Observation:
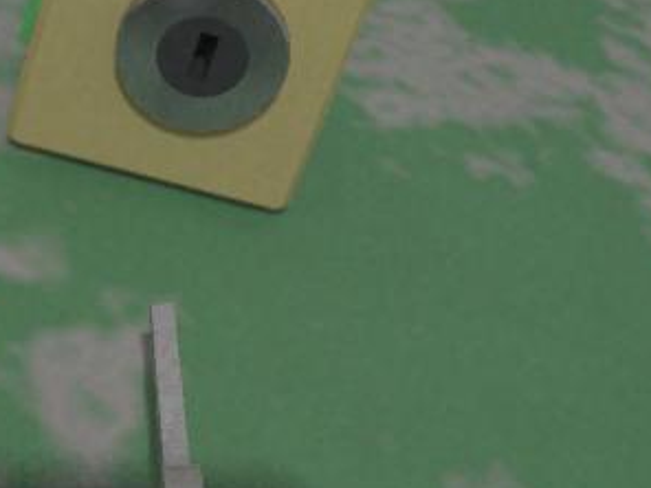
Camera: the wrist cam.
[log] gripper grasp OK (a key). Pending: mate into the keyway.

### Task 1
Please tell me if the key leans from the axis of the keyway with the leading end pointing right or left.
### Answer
Left

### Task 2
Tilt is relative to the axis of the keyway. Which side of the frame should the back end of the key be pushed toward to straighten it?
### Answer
Left

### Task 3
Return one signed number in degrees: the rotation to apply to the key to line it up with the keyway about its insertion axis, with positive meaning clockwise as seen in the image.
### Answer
16

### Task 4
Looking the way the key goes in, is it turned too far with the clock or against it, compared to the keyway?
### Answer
Against it

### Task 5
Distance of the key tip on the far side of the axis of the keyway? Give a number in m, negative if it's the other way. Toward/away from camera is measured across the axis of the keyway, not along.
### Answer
0.013

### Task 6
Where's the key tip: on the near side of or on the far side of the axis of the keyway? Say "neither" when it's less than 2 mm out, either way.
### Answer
Far side

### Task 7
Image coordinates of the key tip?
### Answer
(160,312)

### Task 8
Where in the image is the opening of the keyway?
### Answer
(202,57)

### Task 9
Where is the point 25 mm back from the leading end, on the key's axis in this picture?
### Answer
(175,473)

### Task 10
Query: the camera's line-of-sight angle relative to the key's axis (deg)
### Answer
43°

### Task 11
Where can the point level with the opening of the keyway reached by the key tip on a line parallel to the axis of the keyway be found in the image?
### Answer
(172,128)

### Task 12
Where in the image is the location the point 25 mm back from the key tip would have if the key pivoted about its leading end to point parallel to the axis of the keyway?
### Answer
(150,469)
